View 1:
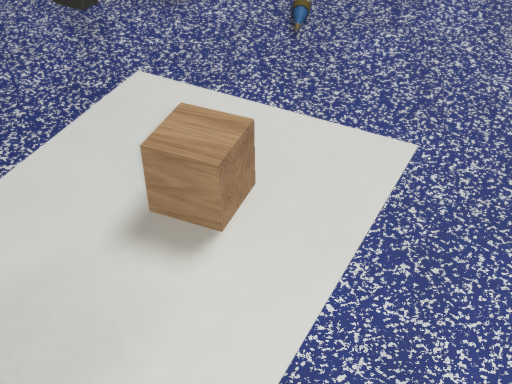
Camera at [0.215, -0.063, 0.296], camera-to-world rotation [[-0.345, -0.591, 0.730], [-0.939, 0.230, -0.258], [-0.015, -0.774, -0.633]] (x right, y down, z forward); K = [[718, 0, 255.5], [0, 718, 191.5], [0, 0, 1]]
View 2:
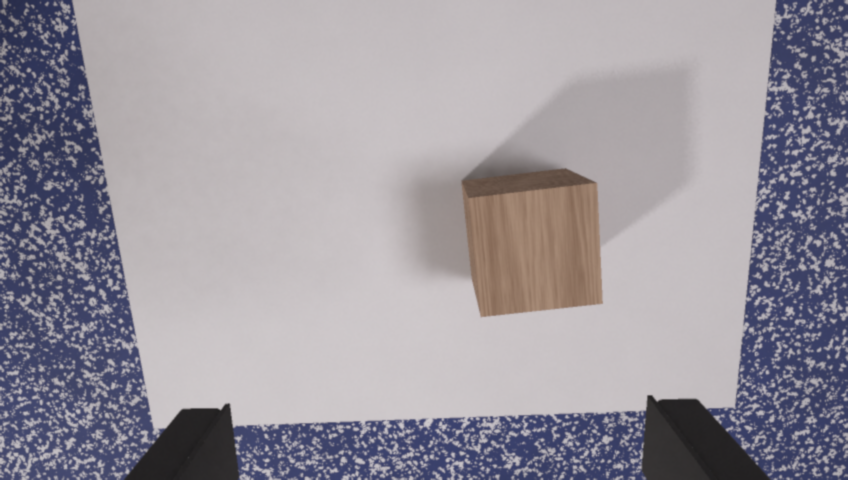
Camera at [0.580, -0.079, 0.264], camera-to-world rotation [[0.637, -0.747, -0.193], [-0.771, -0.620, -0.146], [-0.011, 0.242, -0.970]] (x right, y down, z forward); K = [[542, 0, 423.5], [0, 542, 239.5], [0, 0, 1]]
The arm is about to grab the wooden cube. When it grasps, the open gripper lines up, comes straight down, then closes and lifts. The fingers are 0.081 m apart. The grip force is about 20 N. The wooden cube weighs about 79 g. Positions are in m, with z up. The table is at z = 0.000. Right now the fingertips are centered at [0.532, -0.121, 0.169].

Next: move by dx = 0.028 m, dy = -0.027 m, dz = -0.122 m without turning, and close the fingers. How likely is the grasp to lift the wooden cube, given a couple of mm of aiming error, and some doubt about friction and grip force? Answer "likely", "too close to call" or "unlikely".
likely

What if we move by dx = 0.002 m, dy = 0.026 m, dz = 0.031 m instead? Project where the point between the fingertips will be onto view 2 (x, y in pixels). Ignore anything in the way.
[304, 452]
